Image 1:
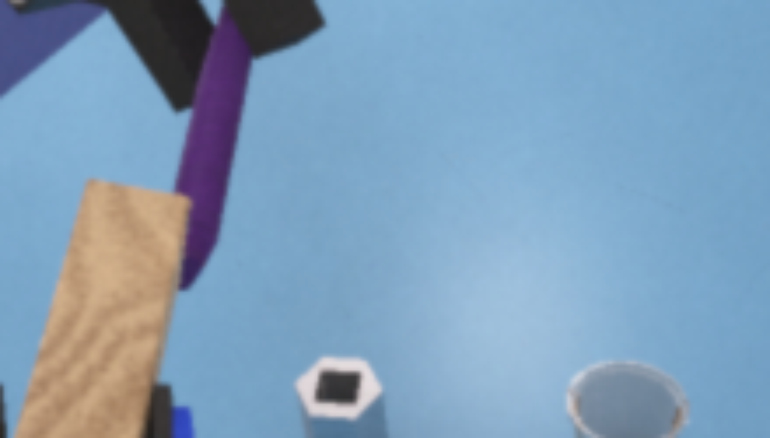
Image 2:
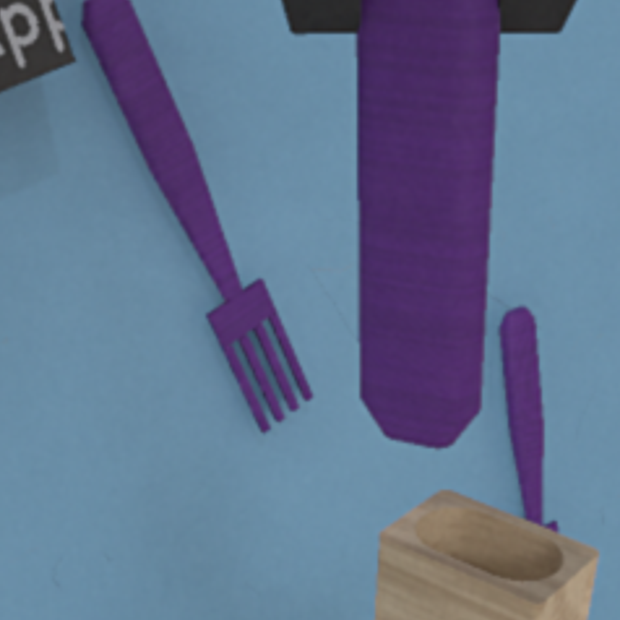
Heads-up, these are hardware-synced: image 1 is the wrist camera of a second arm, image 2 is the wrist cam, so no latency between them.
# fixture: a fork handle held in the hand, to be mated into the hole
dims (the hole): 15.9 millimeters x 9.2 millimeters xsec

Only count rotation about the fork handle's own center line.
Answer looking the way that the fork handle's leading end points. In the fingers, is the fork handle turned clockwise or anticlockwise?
Clockwise
